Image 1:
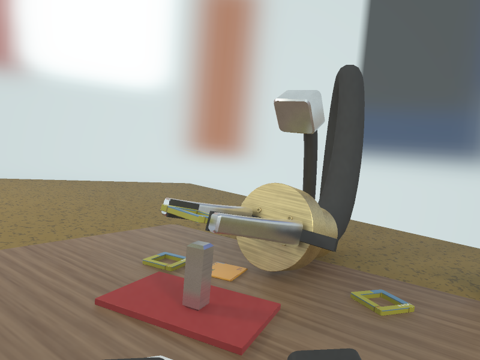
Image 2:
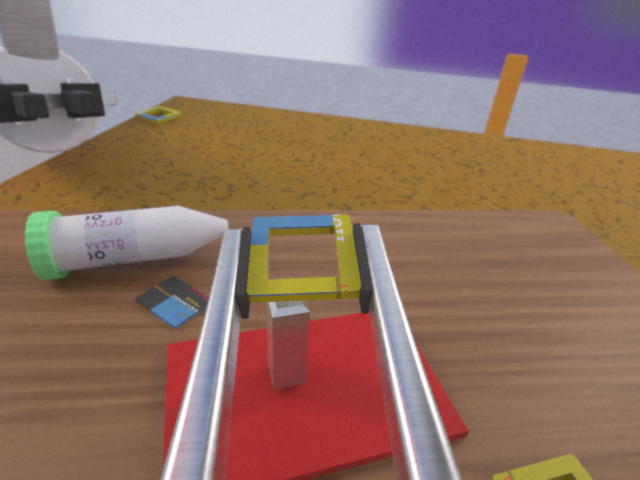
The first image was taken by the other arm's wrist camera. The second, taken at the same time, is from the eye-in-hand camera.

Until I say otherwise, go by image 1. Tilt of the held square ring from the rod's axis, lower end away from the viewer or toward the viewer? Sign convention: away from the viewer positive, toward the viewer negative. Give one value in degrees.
-5
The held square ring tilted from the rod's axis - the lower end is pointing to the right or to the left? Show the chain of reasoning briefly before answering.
Lower end at (195, 218)
10 mm back along its center line: (199, 204)
If it were straight, that would be at (196, 203)
The difference has a component of 2.5 px to the right
At about 1.47 px/mm, that's 2.5 / 1.47 = 1.7 mm
Its upper end leans asin(1.7 / 10) = 10° that way, so its lower end points to the left
=> left
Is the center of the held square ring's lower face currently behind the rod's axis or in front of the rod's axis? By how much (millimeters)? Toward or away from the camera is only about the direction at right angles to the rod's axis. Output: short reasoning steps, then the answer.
Image 1: lower end at (195, 218), rod at (200, 243)
Image 2: lower end at (303, 259), rod at (287, 297)
Let g be the gap along the axis, d the offset away from image 1's camera, and s the offset to the right in image 1
s ≈ -4.8 mm
In image 1 it looks 16.4 mm out along the axis: 0.97 g + 0.25 d = 16.4
In image 2 it looks 13.1 mm out along the axis: 0.74 g - 0.49 d - 0.46 s = 13.1
Solving: g = 16.3 mm, d = 2.4 mm
=> behind, 2.4 mm
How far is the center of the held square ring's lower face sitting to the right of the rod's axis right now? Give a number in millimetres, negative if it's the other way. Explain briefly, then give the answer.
Lower end at (195, 218), rod at (200, 243)
Gap along the axis ≈ 16.4 mm
Pushed straight on, it lands at (193, 241)
Its miss has a component of 7.1 px to the left
Scale that way ≈ 1.47 px/mm
Offset = 7.1 / 1.47 = 4.8 mm
=> -4.8
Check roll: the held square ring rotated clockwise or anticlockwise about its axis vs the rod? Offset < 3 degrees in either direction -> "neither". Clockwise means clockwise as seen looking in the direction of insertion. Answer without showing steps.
clockwise
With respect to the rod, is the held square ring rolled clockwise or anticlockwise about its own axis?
clockwise
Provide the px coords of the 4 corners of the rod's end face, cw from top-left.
(191, 243), (198, 240), (210, 243), (203, 245)
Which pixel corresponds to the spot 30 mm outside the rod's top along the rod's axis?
(204, 199)
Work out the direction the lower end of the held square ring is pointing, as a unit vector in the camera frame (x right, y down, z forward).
[-0.24, 0.97, -0.05]
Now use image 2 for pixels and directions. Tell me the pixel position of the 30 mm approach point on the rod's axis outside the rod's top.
(288, 228)
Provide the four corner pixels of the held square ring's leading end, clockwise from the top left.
(254, 225), (349, 222), (360, 298), (247, 303)
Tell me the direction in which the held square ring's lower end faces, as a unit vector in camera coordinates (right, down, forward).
[-0.01, 0.71, 0.71]
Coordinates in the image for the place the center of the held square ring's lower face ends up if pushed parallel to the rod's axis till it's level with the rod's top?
(301, 294)
